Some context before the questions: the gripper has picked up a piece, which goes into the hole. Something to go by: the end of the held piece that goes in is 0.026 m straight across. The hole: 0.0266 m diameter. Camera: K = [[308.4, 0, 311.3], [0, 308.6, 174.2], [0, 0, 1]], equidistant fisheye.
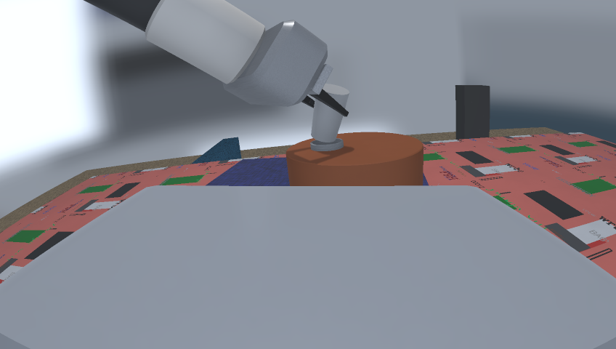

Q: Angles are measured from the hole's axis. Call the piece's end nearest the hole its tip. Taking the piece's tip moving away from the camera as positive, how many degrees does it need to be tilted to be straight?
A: -15°
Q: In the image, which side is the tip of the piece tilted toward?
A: Left
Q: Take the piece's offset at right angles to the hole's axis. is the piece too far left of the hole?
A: yes
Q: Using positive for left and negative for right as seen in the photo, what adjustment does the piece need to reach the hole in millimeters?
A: -2.5 mm
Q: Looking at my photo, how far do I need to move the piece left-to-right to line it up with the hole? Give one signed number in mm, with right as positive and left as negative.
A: +2.5 mm
